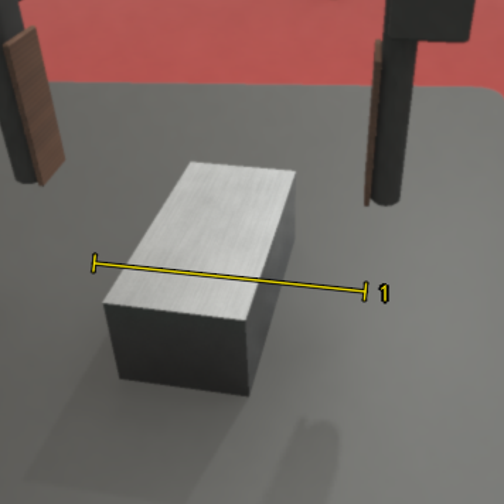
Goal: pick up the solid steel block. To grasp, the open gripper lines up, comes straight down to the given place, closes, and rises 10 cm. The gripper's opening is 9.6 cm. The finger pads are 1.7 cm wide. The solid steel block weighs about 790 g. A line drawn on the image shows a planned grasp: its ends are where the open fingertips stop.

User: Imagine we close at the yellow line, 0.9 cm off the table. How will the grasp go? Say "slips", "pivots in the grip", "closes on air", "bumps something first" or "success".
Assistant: success
